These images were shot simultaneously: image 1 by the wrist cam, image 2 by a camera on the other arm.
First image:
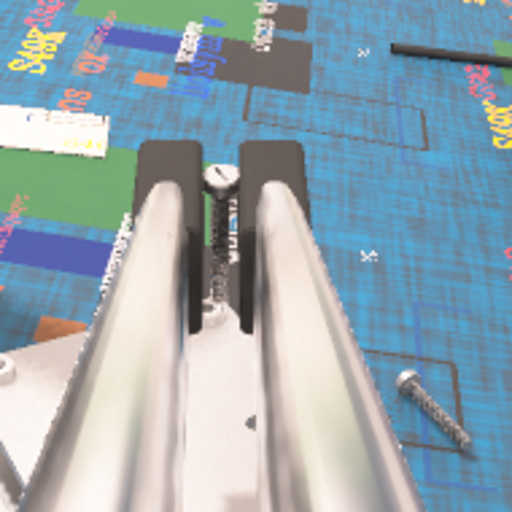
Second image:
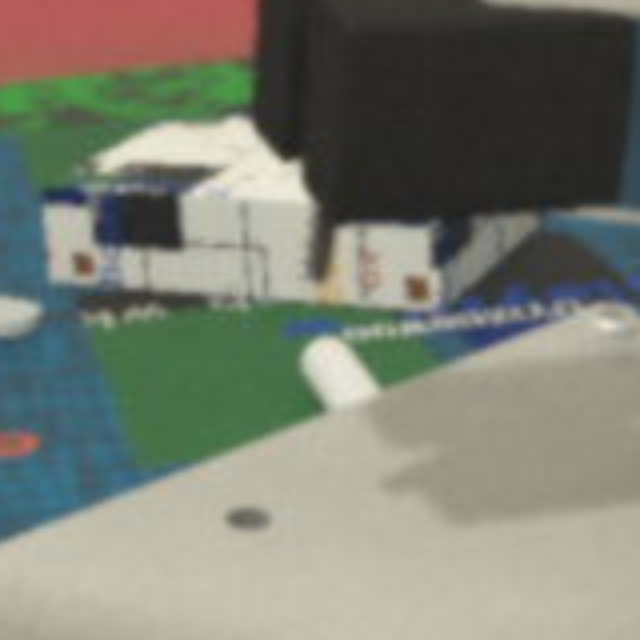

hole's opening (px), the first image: (258, 423)
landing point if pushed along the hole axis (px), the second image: (298, 551)
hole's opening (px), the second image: (248, 519)
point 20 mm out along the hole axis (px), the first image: (260, 328)
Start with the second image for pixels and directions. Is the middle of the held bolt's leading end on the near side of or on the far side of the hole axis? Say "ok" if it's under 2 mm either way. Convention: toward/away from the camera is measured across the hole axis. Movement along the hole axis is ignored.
near side
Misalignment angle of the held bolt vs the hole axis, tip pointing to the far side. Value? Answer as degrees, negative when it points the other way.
-3
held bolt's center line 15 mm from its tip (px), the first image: (220, 224)
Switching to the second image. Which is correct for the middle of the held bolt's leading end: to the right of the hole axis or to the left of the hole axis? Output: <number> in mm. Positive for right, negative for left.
4.8
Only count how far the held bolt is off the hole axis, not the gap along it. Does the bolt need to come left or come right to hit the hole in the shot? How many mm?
Left, 4.8 mm
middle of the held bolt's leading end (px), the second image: (312, 278)
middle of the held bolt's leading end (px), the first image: (218, 298)
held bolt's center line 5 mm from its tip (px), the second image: (321, 225)
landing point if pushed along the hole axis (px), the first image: (218, 434)
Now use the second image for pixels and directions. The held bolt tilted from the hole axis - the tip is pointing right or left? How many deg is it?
left, 7°
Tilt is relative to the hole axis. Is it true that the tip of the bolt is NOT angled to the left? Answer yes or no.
no
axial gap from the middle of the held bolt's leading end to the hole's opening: 27.8 mm
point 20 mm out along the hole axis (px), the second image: (255, 330)
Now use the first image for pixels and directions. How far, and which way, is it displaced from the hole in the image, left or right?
6.7 mm left
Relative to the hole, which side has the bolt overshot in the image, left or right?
Left
